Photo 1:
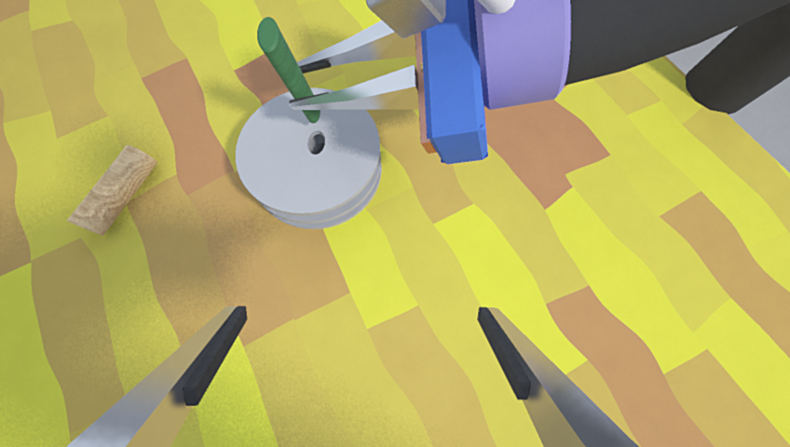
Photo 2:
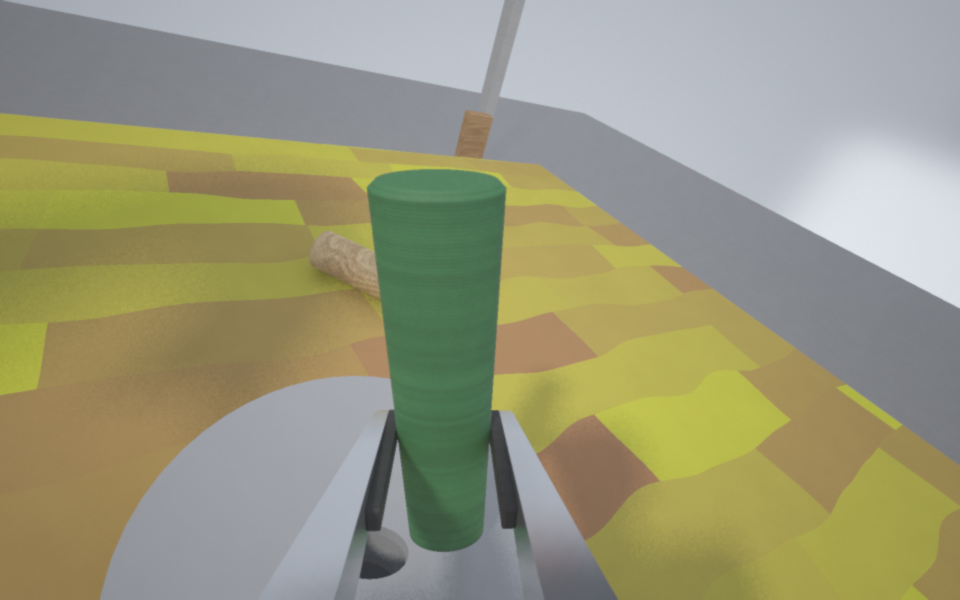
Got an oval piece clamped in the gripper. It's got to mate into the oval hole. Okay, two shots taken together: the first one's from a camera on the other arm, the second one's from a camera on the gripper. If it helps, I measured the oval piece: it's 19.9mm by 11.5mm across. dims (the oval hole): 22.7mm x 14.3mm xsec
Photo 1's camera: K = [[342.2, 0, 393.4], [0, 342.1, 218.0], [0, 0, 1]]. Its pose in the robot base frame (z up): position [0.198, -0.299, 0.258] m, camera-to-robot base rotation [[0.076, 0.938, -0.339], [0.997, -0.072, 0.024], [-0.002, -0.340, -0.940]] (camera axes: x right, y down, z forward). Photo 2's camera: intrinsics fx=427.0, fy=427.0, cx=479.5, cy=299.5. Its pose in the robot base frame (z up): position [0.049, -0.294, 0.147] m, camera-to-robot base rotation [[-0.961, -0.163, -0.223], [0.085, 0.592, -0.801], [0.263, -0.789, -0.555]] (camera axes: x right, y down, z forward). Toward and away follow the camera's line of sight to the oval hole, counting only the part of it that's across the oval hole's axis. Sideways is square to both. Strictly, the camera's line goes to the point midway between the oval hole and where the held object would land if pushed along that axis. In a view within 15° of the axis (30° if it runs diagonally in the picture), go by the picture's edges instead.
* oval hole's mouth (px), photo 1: (316, 142)
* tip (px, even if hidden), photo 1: (313, 112)
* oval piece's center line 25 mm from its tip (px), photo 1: (305, 97)
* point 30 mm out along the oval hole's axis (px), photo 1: (307, 120)
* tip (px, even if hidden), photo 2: (446, 531)
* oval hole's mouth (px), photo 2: (368, 550)
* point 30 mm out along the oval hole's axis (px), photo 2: (382, 492)
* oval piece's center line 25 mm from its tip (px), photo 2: (445, 477)
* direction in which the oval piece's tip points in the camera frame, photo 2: [-0.03, 0.82, 0.57]
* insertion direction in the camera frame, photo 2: [-0.26, 0.79, 0.56]
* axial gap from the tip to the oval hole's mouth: 14 mm
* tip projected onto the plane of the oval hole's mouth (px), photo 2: (436, 554)
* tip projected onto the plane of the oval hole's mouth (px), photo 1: (317, 122)
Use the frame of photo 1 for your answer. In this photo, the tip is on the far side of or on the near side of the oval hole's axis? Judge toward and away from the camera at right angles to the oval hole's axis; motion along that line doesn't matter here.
far side
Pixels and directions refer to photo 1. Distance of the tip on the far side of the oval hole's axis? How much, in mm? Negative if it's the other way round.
+18
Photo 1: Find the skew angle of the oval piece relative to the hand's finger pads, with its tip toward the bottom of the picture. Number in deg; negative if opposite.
-2
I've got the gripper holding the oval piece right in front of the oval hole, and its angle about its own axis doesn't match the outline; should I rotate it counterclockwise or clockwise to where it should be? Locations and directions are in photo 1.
Rotate it 3° clockwise.
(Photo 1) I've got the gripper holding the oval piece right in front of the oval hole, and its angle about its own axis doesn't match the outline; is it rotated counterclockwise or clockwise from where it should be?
It's rotated 3° counterclockwise from where it should be.
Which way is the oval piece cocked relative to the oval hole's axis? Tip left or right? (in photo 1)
right
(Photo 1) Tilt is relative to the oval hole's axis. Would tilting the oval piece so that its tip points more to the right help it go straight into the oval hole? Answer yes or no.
no
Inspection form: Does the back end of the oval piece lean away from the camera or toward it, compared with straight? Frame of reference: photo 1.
The back end leans 12° toward the camera.
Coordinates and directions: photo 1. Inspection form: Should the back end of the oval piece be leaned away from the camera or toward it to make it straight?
The back end should be leaned 12° away from the camera.
